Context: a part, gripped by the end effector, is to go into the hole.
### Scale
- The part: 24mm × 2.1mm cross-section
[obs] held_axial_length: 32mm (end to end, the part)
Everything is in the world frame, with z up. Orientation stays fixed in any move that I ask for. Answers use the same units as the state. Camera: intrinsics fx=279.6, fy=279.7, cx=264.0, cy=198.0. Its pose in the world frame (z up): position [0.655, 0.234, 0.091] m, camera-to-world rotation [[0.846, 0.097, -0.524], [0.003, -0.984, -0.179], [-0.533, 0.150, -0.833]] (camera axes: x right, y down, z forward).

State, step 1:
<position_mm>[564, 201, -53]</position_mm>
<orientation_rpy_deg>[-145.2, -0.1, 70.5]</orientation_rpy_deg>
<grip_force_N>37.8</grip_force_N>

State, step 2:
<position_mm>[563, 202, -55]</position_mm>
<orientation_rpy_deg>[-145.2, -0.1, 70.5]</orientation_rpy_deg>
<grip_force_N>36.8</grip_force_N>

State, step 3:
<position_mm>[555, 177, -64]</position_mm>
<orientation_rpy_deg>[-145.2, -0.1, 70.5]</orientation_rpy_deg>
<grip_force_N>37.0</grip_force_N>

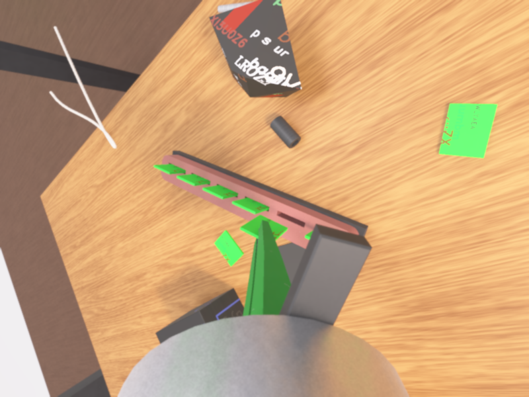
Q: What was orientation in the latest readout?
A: [-145.2, -0.1, 70.5]

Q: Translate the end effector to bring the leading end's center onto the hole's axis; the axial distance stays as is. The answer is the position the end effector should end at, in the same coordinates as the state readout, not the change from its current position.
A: [559, 176, -64]

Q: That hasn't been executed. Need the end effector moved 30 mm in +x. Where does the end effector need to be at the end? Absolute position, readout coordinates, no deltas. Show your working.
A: Now at [555, 177, -64]
Move by [30, 0, 0]
x: 555 + 30 = 585
y: 177 + 0 = 177
z: -64 + 0 = -64
Answer: [585, 177, -64]
